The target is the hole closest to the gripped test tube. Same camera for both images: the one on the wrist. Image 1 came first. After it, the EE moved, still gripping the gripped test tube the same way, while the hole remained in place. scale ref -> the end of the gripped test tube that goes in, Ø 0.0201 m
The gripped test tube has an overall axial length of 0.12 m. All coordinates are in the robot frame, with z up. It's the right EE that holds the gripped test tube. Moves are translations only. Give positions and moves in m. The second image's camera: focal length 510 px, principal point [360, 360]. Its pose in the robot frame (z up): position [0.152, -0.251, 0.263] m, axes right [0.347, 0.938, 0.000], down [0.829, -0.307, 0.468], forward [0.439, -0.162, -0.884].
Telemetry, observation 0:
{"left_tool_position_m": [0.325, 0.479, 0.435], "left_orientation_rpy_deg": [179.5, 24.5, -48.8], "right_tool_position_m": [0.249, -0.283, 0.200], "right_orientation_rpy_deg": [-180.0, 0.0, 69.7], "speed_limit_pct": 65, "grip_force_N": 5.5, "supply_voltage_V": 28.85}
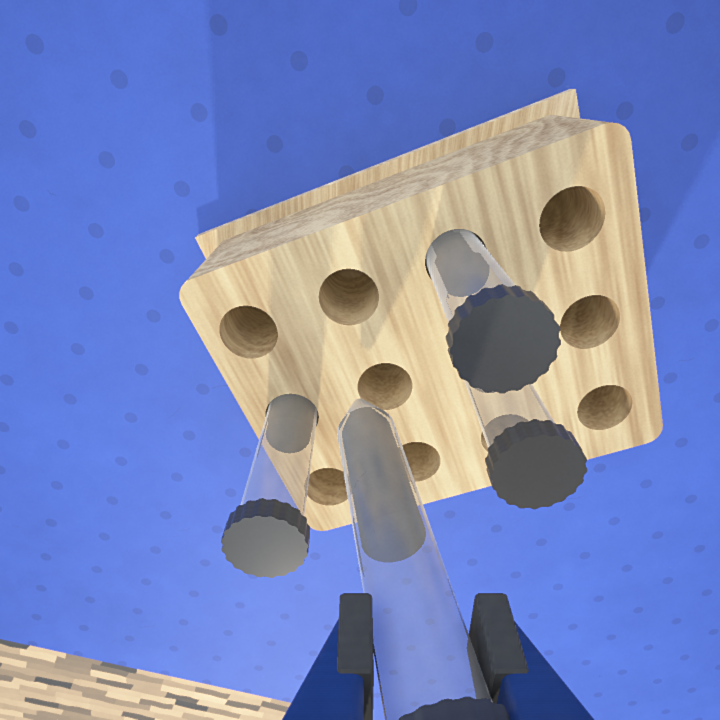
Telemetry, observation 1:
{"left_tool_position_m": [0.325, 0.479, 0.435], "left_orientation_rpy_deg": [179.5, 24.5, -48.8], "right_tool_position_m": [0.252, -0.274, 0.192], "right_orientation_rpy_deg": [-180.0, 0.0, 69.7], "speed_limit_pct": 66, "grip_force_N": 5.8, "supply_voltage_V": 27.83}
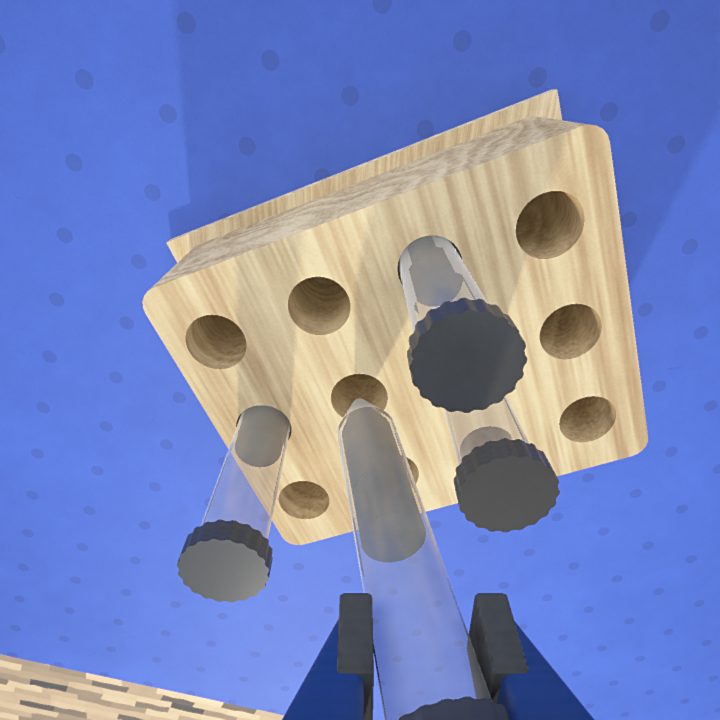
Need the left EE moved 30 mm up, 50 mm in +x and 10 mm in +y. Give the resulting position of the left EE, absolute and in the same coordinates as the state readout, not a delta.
[0.375, 0.489, 0.465]

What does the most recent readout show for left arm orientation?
[179.5, 24.5, -48.8]
